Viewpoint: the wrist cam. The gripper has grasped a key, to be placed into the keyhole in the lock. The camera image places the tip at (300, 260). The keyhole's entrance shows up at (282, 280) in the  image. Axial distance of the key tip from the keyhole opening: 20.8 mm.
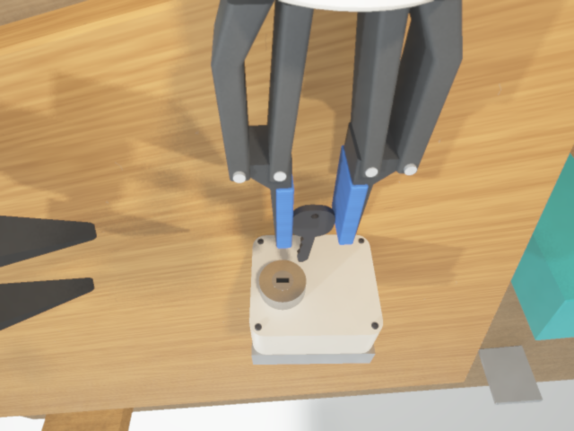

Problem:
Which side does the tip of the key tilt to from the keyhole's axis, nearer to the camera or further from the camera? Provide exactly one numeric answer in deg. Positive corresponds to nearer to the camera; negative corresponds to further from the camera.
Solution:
0.4
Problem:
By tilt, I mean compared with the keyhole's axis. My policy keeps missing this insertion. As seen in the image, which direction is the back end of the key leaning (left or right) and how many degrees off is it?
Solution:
Right, 6.6 degrees
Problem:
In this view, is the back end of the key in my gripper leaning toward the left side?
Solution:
No
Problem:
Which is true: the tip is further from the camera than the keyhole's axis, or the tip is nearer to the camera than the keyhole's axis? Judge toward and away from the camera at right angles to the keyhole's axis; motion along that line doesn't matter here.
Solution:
Further
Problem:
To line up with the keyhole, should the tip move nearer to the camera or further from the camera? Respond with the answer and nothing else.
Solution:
Nearer
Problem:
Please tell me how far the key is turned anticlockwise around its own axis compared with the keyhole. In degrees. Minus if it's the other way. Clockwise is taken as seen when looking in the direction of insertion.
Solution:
3.2
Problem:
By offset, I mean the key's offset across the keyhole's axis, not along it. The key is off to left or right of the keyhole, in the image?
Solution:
Right
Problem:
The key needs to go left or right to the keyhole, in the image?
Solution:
Left
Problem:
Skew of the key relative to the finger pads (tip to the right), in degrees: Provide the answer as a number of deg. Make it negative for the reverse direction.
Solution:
-6.6
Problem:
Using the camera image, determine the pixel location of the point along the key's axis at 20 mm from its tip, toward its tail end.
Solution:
(306, 241)
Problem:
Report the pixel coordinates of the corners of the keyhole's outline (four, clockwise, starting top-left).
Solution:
(276, 277), (289, 277), (289, 282), (276, 282)
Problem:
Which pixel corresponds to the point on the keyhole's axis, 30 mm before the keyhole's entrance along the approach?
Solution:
(282, 254)
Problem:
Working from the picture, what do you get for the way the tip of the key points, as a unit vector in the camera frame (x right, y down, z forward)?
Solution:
[-0.13, 0.61, 0.79]
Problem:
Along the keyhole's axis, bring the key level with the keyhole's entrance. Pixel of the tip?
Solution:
(299, 277)
